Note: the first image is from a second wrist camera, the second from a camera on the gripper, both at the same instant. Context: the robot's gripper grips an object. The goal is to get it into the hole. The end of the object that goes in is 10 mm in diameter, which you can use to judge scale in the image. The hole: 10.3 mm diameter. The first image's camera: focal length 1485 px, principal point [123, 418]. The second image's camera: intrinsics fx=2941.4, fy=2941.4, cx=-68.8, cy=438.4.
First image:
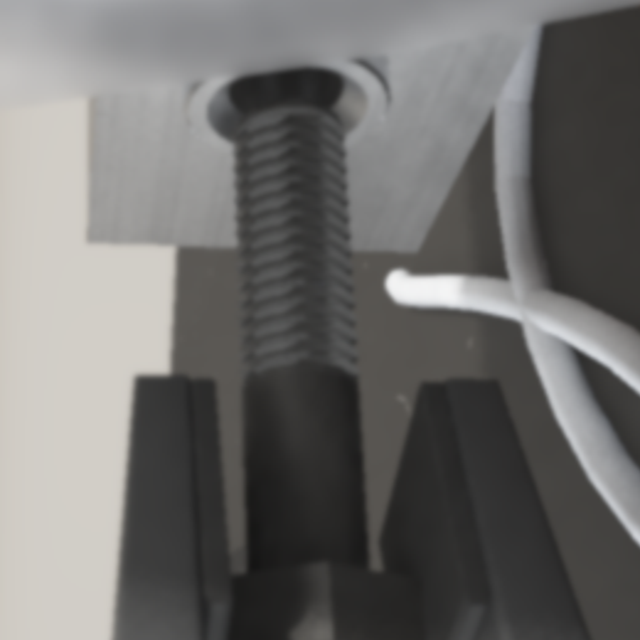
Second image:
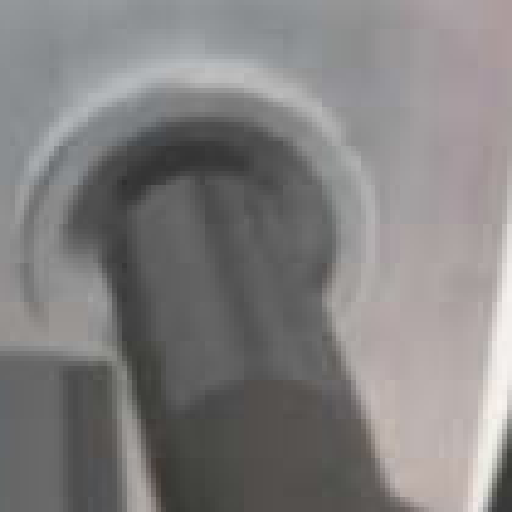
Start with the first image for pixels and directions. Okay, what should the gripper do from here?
It's lined up and straight, so guide it straight in.
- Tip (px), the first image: [288, 128]
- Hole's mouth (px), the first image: [286, 110]
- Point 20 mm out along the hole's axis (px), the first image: [296, 316]
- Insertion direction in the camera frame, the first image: [0.00, -0.94, 0.35]
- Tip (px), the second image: [201, 259]
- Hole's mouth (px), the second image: [199, 248]
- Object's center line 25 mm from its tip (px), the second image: [265, 481]
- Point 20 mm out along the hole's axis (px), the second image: [247, 416]
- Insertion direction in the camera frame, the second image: [-0.03, -0.43, 0.90]
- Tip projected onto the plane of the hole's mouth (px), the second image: [198, 246]
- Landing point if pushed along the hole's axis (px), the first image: [287, 111]
